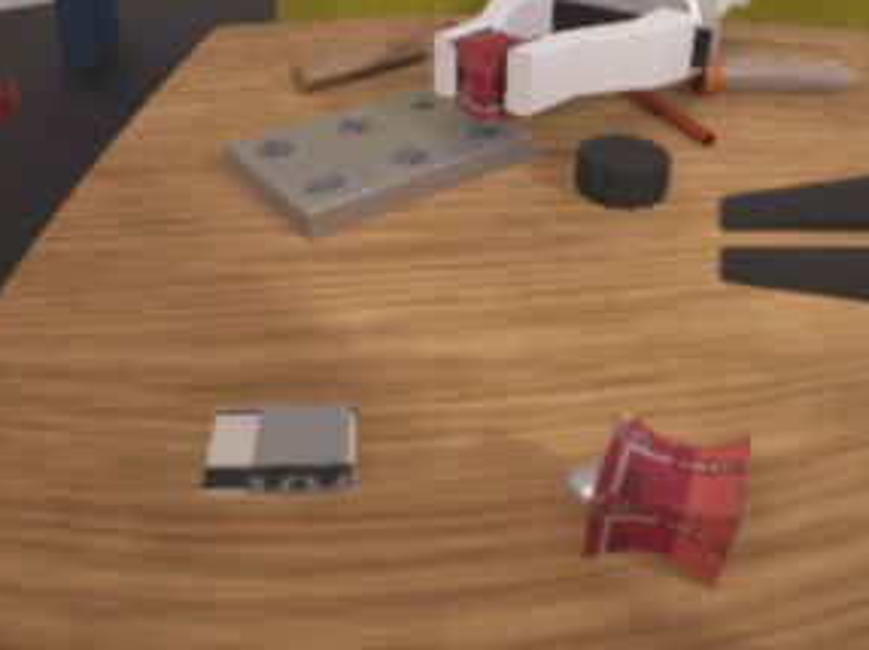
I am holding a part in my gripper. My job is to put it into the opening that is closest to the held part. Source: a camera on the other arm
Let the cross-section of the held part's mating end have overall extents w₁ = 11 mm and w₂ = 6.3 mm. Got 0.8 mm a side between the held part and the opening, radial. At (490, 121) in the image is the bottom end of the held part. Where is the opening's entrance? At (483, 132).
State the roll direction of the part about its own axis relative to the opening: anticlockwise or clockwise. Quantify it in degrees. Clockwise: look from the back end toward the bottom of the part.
Hard to tell from this view: somewhere between 28° clockwise and 19° anticlockwise. I'd look again from closer, or from another side.
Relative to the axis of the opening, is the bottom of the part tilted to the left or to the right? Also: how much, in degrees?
0°
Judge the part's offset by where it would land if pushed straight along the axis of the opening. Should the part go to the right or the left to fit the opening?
It should go to the left.
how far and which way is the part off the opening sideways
2.8 mm right
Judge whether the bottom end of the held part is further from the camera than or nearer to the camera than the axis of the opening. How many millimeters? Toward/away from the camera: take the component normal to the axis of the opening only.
Unclear from this view: probably between 8.0 mm nearer and 5.0 mm further. A closer look or another angle would help.
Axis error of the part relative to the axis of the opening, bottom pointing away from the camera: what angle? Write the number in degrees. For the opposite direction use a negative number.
0
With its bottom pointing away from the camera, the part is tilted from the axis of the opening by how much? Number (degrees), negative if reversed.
0
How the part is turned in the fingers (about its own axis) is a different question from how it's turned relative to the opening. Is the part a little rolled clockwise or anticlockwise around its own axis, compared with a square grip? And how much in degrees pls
Can't tell exactly from this view: probably between 38° clockwise and 9° anticlockwise. A closer look or another angle would help.
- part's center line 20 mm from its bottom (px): (491, 69)
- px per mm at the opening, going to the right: 2.7
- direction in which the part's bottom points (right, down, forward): [-0.06, 0.85, 0.52]
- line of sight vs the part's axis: 68°
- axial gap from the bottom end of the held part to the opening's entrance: 5.4 mm
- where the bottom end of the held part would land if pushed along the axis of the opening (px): (490, 135)
